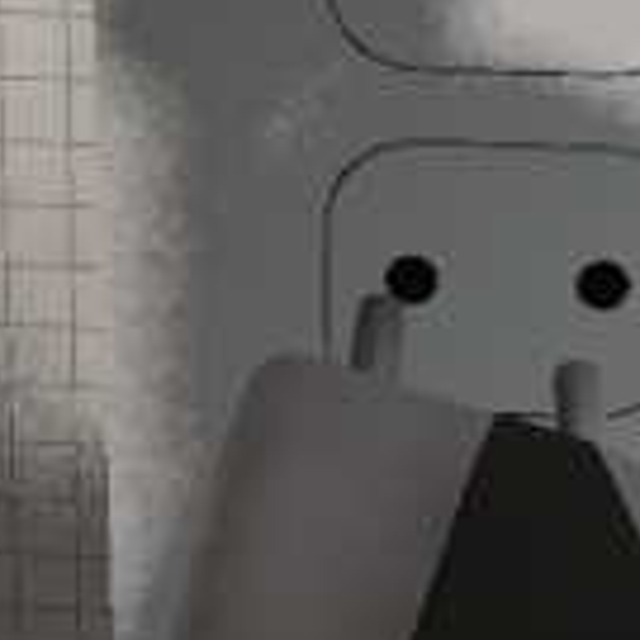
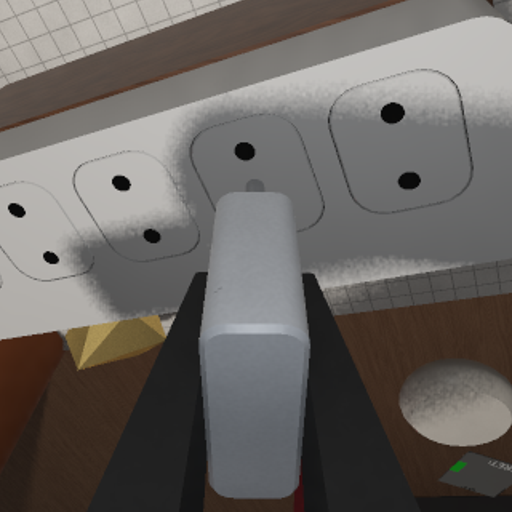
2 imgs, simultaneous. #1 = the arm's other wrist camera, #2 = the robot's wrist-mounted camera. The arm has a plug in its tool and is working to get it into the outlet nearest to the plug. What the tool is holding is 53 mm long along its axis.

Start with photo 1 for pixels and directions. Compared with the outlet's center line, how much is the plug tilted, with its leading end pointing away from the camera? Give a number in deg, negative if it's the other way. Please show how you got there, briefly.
Leading end at (479, 343)
10 mm back along its center line: (478, 414)
If it were straight, that would be at (478, 399)
The difference has a component of 14.9 px away from the camera
At about 10.76 px/mm, that's 14.9 / 10.76 = 1.4 mm
Its tail end leans asin(1.4 / 10) = 8° that way, so its leading end points towards the camera
So: -8
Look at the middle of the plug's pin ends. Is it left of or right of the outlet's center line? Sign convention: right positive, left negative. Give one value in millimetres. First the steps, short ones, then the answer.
Leading end at (479, 343), outlet at (507, 282)
Gap along the axis ≈ 12.8 mm
Pushed straight in, it lands at (481, 282)
Its miss has a component of 26.1 px left
Scale that way ≈ 10.09 px/mm
Offset = 26.1 / 10.09 = 2.6 mm
So: -2.6
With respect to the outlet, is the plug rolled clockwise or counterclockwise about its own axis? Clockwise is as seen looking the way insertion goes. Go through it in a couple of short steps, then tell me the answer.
Across its leading end, its midline runs from (359, 302) to (597, 382)
Matched to the outlet, that would run from (351, 340) to (607, 346)
So it's rolled about 20° clockwise
So: Clockwise
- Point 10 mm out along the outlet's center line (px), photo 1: (508, 329)
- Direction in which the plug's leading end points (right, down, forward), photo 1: [-0.01, -0.36, 0.93]
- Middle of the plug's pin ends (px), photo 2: (254, 220)
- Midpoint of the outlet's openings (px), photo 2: (257, 182)
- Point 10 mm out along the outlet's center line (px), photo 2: (252, 204)
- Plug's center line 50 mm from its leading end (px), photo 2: (254, 410)
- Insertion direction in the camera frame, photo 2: [0.15, -0.53, 0.83]
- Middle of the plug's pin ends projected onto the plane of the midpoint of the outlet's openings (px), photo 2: (261, 190)
